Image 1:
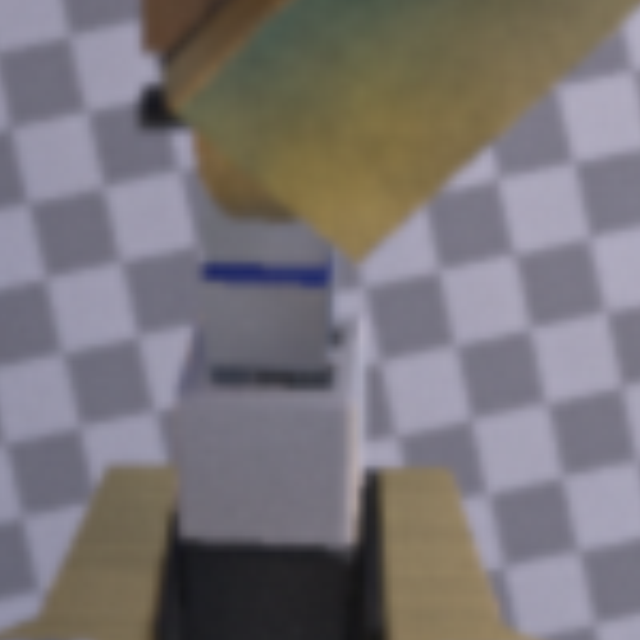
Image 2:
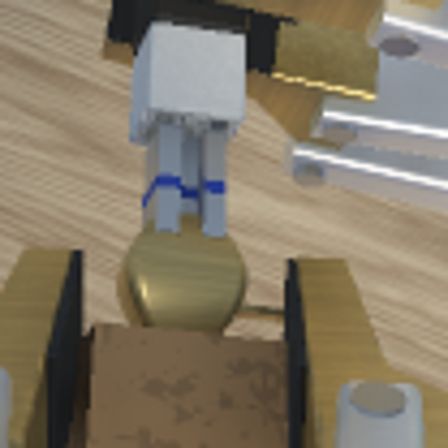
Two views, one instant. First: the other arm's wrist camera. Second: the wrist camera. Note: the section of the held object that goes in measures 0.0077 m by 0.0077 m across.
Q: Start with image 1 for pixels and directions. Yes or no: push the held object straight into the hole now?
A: Yes. It's lined up and straight, so guide it straight in.

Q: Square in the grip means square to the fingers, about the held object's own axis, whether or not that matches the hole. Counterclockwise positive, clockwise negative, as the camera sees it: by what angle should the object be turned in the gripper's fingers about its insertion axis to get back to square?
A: 14.7°
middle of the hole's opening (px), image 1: (273, 353)
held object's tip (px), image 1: (271, 341)
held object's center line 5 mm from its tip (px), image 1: (270, 271)
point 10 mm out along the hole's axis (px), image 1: (272, 213)
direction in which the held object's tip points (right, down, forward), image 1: [-0.01, 0.94, 0.35]
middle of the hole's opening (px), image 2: (186, 132)
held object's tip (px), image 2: (185, 139)
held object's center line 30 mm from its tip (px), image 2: (177, 412)
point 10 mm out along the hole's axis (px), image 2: (183, 216)
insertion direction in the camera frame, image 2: [0.04, -0.85, 0.53]
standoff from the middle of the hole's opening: 1 mm
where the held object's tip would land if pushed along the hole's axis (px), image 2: (185, 132)
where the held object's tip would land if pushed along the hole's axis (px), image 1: (271, 353)
